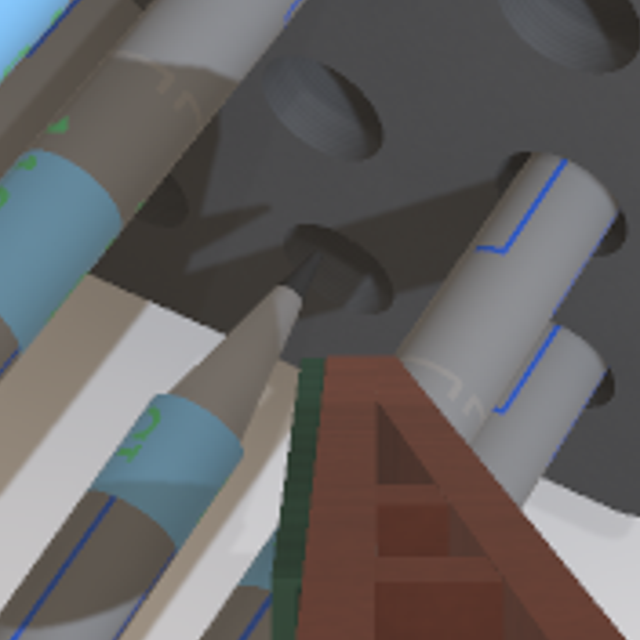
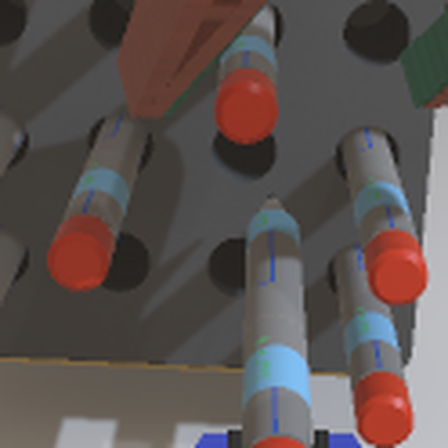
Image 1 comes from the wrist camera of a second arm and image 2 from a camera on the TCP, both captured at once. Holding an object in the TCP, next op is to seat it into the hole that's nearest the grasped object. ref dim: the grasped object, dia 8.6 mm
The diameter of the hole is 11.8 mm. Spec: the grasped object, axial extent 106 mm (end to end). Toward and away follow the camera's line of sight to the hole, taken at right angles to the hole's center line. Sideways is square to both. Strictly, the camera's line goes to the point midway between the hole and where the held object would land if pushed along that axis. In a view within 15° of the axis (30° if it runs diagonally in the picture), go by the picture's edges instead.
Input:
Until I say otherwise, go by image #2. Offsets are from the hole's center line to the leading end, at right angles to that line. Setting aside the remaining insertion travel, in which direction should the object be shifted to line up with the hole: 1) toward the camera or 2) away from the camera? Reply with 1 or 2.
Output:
1

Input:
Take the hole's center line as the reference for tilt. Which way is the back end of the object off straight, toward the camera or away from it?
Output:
Away from the camera, by 3°.

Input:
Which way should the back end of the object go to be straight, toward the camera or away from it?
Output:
Toward the camera, by 3°.

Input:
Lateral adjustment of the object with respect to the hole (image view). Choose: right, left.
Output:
Left

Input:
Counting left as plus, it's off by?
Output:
-5.1 mm
